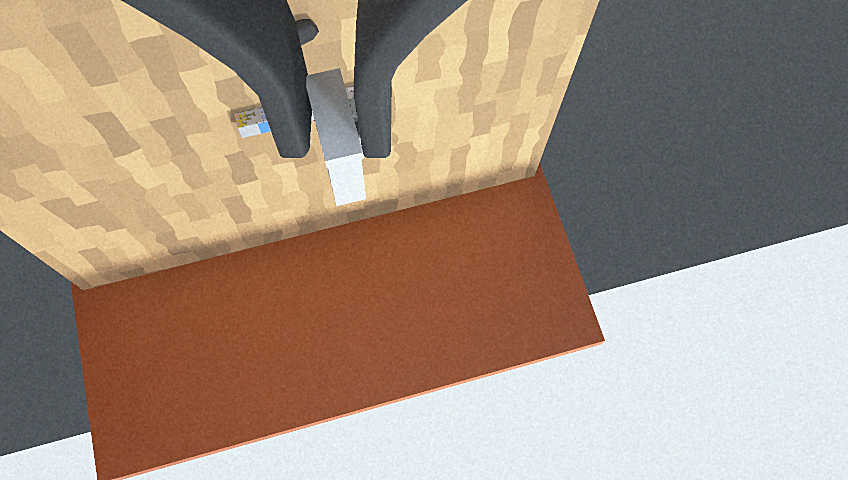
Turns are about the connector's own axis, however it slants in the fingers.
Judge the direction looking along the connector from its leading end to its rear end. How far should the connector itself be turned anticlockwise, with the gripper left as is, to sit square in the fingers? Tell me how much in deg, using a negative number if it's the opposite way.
+15
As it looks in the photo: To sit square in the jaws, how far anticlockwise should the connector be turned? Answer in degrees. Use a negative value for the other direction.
-15
